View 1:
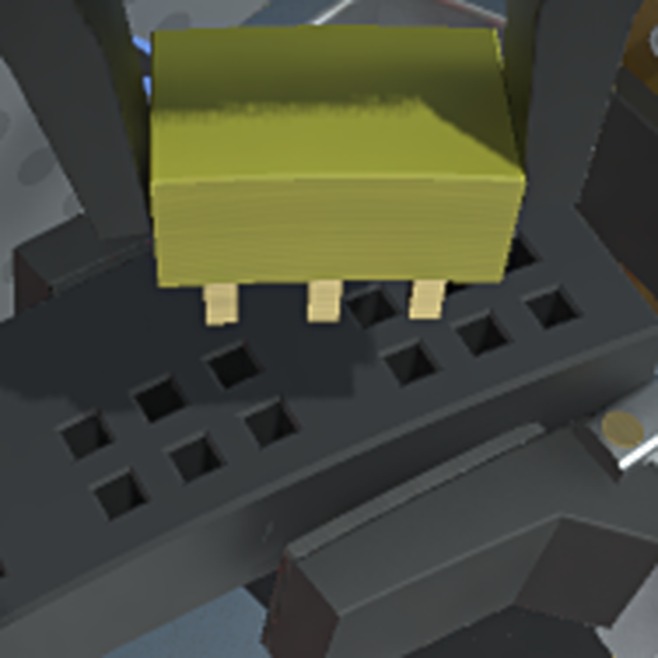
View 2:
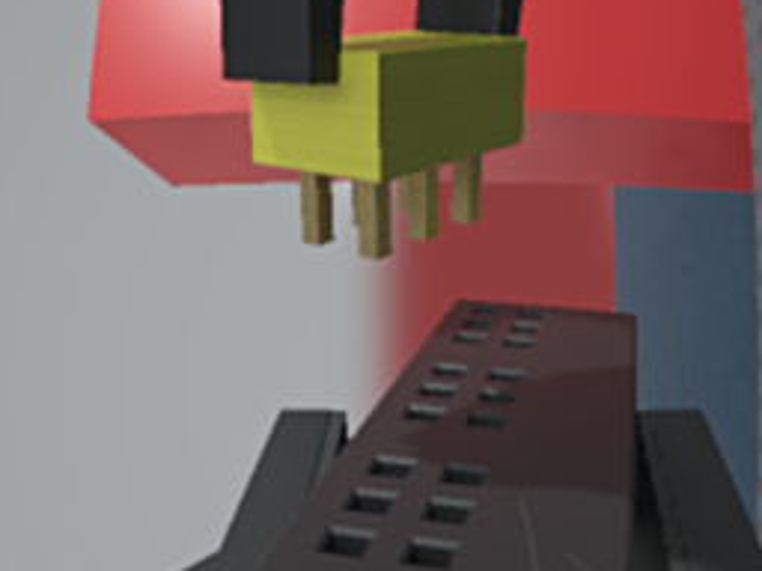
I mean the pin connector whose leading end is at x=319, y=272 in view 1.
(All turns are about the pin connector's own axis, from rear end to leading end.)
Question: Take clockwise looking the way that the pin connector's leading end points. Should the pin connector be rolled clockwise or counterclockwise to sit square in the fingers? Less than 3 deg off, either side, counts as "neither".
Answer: neither

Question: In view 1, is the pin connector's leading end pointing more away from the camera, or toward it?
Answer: away
